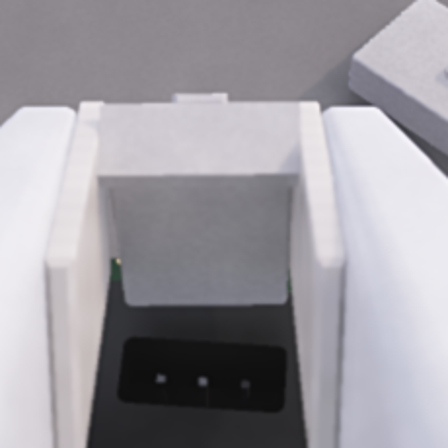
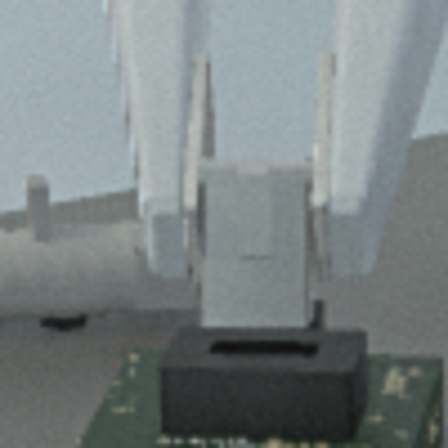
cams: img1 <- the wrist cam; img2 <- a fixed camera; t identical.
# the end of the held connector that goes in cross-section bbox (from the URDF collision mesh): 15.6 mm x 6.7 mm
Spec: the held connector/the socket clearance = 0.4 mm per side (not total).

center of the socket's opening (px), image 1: [202, 374]
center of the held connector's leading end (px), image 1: [206, 275]
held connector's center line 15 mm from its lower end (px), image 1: [202, 195]
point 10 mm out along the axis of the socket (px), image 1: [201, 321]
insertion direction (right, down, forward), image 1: [0.01, 0.58, 0.81]
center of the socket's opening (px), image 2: [264, 348]
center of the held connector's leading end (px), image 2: [257, 323]
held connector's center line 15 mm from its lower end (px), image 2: [256, 224]
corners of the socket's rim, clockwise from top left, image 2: [214, 339], [321, 342], [314, 357], [206, 354]
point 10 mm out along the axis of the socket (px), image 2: [262, 284]
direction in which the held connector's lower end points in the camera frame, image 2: [0.01, 1.00, 0.09]
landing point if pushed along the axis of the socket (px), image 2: [258, 363]
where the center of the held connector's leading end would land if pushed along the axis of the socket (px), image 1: [206, 308]
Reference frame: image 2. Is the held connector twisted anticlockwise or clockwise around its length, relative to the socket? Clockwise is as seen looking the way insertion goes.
anticlockwise
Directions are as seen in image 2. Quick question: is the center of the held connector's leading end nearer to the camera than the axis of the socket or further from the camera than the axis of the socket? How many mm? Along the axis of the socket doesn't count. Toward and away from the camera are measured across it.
7 mm nearer
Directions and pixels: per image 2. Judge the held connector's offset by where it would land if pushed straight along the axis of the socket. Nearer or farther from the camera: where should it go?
farther
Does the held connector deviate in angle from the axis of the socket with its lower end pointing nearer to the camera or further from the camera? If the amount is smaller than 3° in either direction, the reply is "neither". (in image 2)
nearer
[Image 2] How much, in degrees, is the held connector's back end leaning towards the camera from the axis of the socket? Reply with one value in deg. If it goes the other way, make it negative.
-4
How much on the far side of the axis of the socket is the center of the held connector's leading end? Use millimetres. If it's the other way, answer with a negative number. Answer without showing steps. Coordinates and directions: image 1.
7
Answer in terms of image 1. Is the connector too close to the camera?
No.
